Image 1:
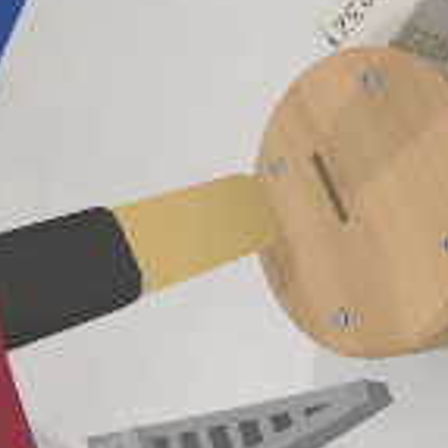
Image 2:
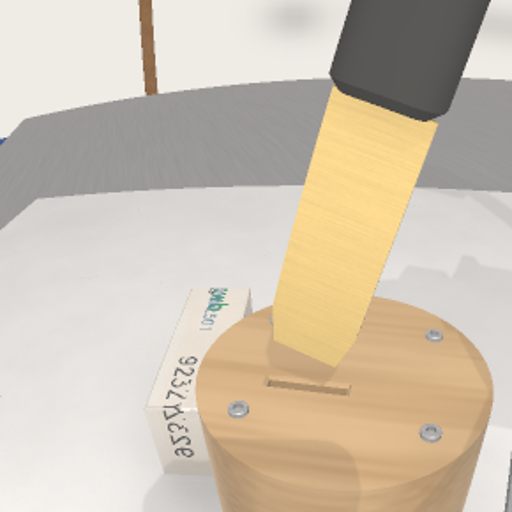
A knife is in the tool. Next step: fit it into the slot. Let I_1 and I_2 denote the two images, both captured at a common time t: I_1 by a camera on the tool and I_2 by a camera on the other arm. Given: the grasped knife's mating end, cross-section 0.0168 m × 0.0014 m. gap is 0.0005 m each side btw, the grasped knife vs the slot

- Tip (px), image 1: (271, 204)
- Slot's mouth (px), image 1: (327, 186)
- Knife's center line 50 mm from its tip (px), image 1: (113, 256)
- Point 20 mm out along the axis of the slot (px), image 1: (268, 181)
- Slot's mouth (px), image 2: (306, 384)
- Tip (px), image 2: (304, 352)
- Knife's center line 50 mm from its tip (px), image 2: (386, 100)
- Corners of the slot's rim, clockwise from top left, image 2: (269, 376), (347, 386), (345, 393), (266, 383)
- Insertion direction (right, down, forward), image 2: [-0.03, 0.81, 0.58]
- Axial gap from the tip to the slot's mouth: 13.9 mm
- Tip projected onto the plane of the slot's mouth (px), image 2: (306, 405)
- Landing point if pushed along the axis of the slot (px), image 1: (311, 206)
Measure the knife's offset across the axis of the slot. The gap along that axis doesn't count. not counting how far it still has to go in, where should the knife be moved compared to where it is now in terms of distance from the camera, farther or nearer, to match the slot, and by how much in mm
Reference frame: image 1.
nearer, 4.5 mm
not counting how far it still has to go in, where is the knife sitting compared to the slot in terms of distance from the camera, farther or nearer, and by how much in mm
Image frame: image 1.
farther, 4.5 mm
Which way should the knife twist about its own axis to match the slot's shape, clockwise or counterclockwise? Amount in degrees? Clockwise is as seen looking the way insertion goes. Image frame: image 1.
Counterclockwise, 9.0°
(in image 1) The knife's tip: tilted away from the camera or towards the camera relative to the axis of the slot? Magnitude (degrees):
Away, 9.3°
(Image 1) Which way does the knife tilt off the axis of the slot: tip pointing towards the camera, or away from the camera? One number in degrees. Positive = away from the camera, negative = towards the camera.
9.3
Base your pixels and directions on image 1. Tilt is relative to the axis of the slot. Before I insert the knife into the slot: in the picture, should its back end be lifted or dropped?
Lifted
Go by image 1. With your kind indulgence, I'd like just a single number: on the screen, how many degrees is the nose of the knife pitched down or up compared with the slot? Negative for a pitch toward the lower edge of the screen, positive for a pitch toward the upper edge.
+12.1°
